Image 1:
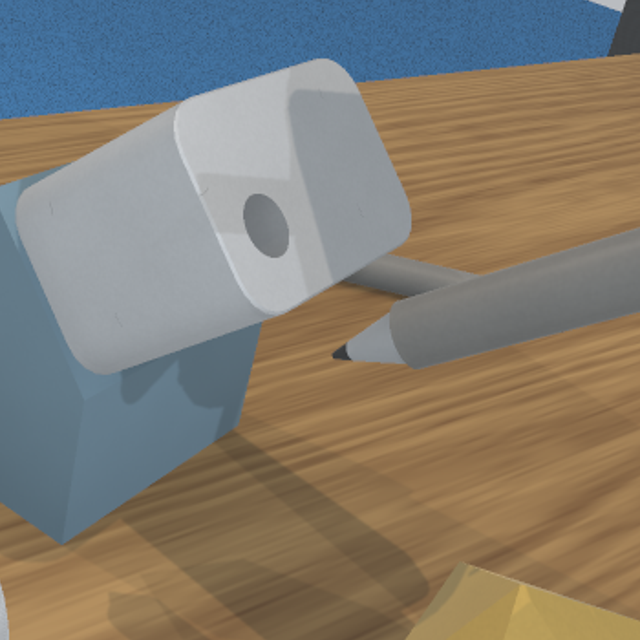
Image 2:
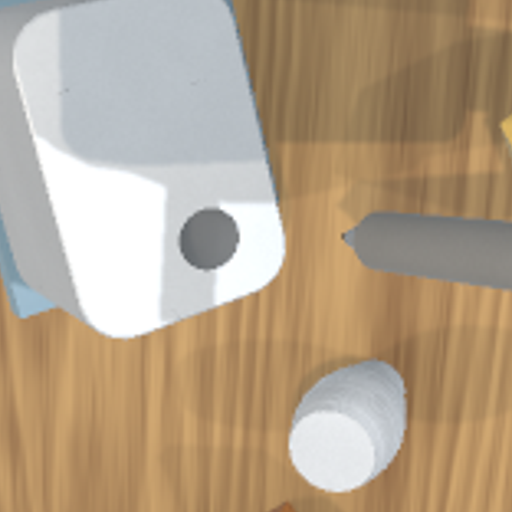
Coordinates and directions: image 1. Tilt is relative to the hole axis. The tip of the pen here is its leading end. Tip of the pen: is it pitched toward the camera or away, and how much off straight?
Toward, 5°
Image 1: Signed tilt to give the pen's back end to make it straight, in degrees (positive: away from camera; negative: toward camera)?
-5°
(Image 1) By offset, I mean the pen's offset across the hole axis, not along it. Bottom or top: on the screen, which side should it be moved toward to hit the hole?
top
